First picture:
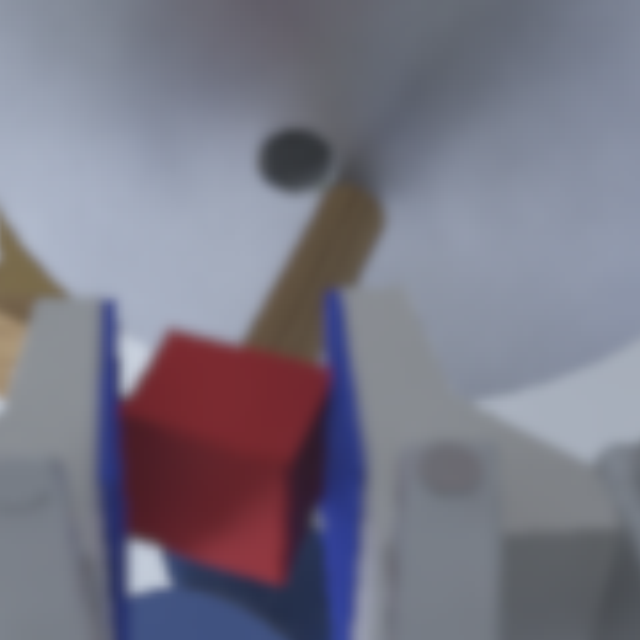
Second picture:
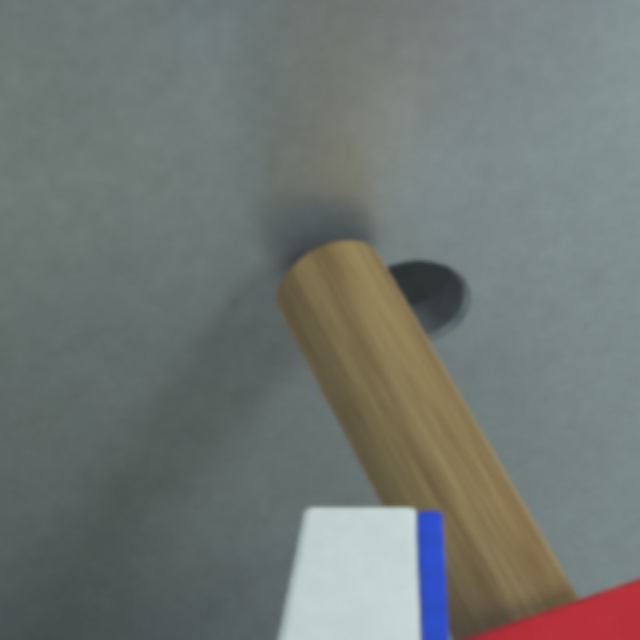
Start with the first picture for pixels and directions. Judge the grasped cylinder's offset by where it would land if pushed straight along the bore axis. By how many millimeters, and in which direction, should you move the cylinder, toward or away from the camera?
4.6 mm toward the camera
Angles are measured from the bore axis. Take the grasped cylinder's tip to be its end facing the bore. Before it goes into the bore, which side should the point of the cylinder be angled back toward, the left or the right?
It should be angled back toward the left.
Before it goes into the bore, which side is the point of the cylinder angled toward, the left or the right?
It's angled toward the right.
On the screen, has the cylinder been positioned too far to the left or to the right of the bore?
It has been positioned too far to the right.
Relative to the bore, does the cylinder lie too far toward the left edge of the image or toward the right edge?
It lies too far toward the right edge.
